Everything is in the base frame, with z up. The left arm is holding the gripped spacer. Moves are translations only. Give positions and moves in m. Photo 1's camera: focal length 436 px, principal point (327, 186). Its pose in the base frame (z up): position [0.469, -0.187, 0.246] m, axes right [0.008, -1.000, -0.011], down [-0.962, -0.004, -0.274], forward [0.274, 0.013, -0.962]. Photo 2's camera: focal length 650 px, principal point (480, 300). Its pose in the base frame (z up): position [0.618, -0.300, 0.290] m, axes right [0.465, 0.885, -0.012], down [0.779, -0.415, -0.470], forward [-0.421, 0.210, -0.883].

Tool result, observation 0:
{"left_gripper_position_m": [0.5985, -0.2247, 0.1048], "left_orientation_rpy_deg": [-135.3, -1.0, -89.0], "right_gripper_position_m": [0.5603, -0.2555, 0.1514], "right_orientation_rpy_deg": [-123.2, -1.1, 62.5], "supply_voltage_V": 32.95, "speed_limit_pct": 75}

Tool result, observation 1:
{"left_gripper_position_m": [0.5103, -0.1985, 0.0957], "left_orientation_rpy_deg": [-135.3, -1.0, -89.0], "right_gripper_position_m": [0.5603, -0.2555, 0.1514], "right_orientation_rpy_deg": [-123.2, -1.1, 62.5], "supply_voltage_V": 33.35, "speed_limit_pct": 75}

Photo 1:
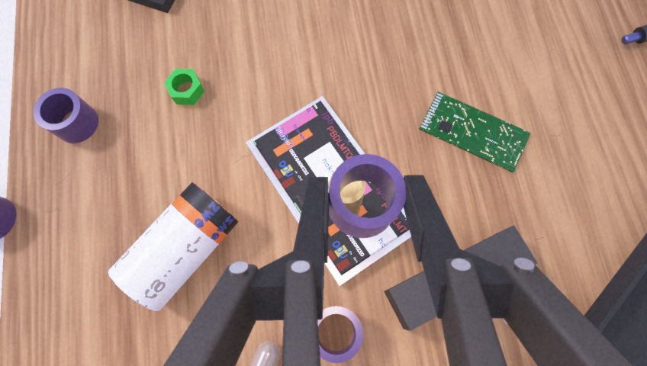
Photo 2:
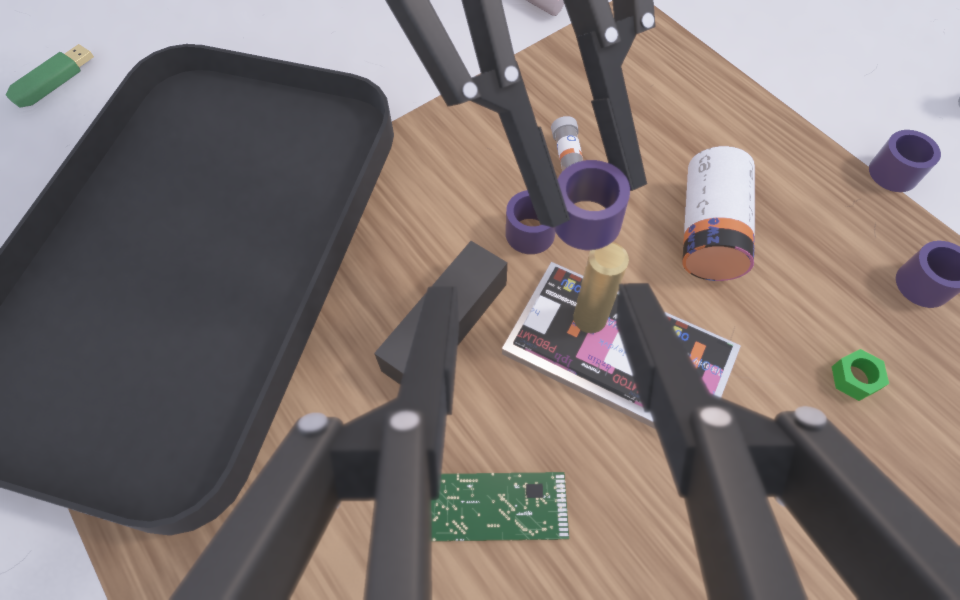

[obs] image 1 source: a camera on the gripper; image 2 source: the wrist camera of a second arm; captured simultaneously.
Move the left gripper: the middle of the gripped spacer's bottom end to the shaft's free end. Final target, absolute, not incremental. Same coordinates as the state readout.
[0.5220, -0.1934, 0.0838]
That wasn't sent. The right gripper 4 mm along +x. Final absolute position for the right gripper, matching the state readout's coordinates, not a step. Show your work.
Now at [0.5603, -0.2555, 0.1514]
Move by [0.0040, 0.0000, 0.0000]
x: 0.5603 + 0.0040 = 0.5643
y: -0.2555 + 0.0000 = -0.2555
z: 0.1514 + 0.0000 = 0.1514
Answer: [0.5643, -0.2555, 0.1514]
